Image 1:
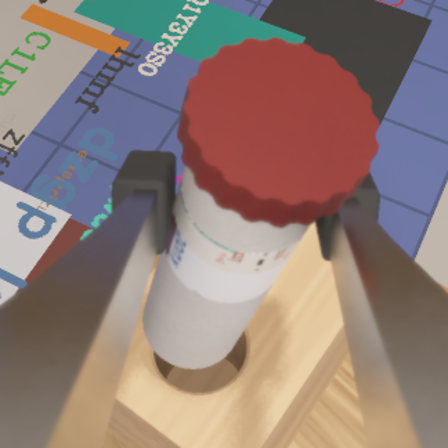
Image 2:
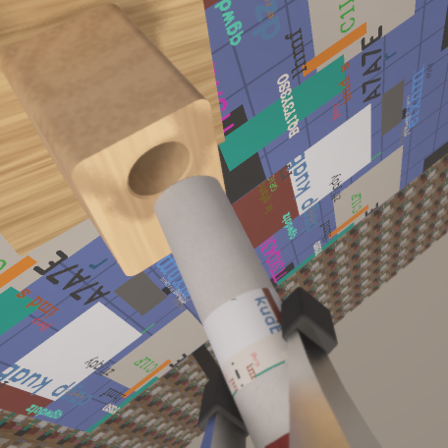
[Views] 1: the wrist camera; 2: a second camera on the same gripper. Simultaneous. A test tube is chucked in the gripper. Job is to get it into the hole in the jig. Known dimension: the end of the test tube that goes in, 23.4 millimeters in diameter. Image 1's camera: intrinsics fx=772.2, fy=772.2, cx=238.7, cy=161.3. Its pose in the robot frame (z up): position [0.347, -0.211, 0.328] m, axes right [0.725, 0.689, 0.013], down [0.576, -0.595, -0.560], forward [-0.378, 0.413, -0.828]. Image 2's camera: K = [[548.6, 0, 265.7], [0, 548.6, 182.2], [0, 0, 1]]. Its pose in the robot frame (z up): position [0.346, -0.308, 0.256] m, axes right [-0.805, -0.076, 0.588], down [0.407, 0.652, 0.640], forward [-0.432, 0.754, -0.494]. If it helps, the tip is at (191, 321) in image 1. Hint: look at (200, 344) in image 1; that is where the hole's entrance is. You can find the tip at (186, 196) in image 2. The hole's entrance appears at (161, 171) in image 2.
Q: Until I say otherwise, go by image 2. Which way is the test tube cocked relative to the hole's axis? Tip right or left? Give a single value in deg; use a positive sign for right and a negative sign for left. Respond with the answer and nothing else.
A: 11

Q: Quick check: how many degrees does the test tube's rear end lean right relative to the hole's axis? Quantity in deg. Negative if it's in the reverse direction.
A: -11

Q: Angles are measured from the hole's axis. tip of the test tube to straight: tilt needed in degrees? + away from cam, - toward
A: +2°

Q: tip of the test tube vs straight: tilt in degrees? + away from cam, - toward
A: -2°

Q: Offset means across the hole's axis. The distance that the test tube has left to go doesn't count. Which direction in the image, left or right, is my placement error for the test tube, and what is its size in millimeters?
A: Right, 1.6 mm
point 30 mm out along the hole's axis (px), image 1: (196, 296)
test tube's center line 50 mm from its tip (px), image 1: (232, 229)
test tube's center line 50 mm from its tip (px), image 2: (250, 330)
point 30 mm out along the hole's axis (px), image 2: (207, 230)
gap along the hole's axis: 15.3 mm
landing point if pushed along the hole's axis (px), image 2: (164, 167)
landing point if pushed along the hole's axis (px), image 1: (193, 344)

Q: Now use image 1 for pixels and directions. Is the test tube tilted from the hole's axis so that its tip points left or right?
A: left
